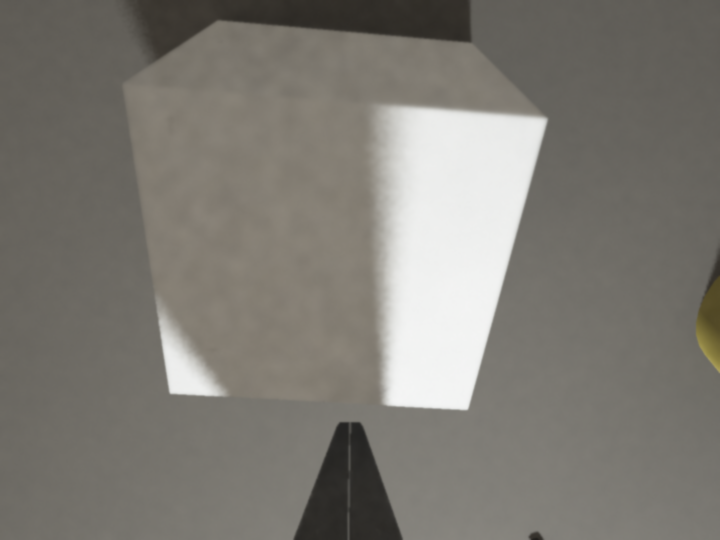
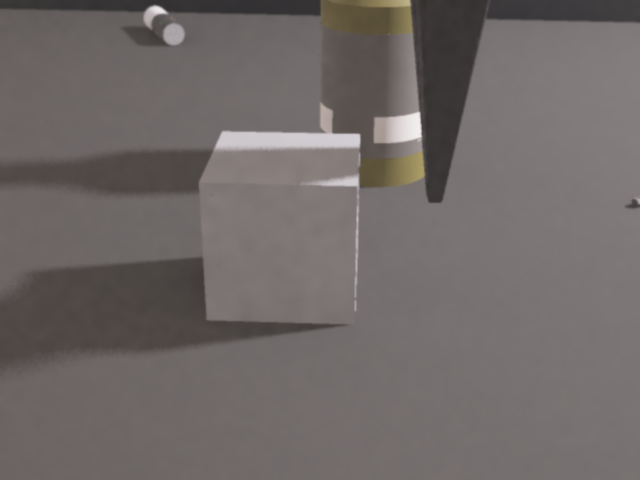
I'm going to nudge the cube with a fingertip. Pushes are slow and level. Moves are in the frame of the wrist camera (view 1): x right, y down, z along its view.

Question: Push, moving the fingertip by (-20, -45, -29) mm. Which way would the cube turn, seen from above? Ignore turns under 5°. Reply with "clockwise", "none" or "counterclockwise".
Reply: clockwise

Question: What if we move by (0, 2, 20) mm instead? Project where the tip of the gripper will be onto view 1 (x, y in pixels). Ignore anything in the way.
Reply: (351, 414)

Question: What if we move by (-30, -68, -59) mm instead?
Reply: (109, 38)
